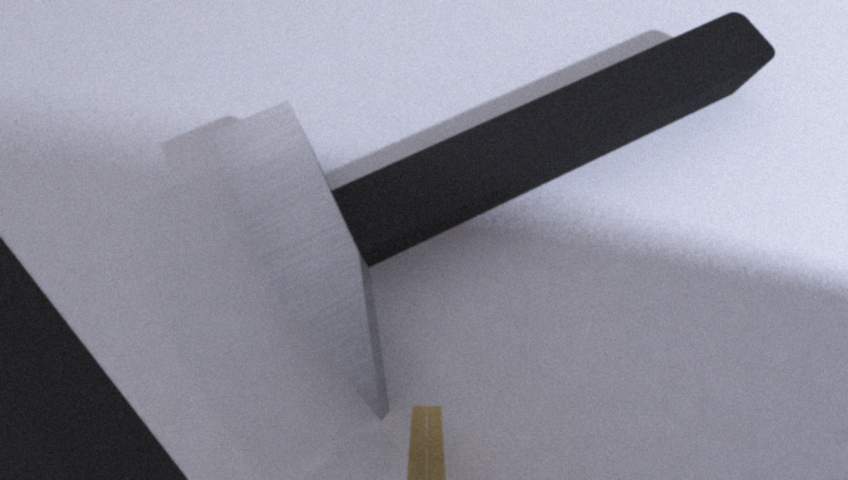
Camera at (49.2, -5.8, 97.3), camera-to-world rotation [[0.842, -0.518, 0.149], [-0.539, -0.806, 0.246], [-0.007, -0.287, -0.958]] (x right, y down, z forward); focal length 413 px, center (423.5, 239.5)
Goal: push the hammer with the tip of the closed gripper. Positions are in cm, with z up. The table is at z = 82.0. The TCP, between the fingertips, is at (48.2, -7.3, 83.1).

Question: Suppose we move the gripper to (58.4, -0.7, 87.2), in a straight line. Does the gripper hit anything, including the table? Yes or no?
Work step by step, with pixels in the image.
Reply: Path of the gripper's tip: (426, 421) to (592, 41)
Height above the table: 1.1 cm to 5.2 cm
Nothing is in the way.
Answer: No
